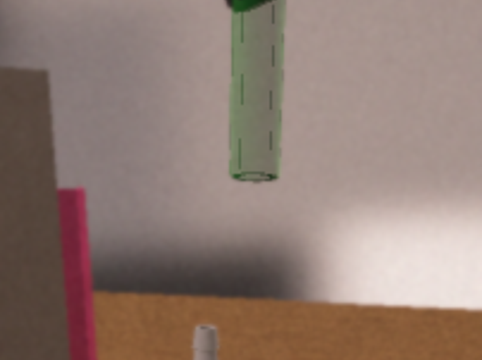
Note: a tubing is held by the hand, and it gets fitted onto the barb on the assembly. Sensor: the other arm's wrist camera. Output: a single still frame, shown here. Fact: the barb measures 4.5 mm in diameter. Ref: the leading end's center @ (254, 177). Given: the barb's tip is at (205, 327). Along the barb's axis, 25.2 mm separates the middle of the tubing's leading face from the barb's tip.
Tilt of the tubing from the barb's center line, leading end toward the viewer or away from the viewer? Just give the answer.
Away

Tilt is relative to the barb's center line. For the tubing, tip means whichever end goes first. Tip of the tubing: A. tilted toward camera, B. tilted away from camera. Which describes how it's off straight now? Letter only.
B

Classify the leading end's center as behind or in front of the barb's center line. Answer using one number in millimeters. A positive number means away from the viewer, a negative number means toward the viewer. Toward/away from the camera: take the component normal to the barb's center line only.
-0.1

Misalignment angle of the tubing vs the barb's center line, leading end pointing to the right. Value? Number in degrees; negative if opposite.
-1

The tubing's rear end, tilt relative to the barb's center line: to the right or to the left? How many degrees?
Right, 1 deg

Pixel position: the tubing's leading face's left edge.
(229, 176)

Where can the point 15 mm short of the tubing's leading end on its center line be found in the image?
(256, 84)

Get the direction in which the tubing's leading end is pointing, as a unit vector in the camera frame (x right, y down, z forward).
[0.00, 0.97, 0.26]

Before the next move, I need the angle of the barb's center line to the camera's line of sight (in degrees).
78 deg

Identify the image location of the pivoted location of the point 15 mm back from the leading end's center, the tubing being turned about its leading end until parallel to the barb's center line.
(255, 84)
